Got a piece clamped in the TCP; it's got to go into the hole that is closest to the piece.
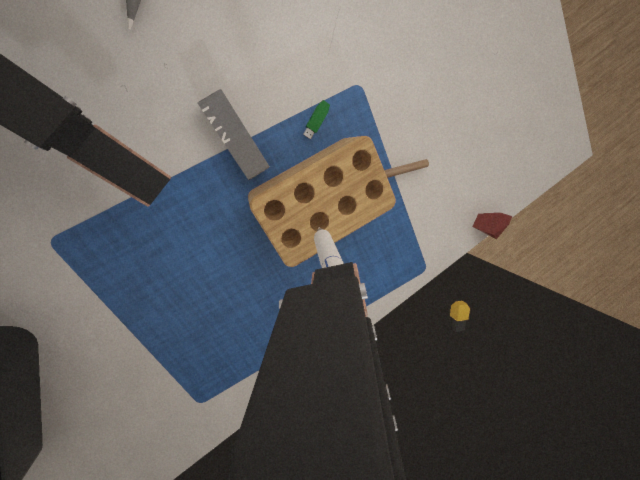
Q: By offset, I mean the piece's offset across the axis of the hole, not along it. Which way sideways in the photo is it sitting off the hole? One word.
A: left
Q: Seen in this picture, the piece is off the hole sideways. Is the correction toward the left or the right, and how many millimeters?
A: Toward the right, 1.4 mm
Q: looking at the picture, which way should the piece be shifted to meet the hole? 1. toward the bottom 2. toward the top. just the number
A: 2
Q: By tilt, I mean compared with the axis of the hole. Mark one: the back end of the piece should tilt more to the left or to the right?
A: right
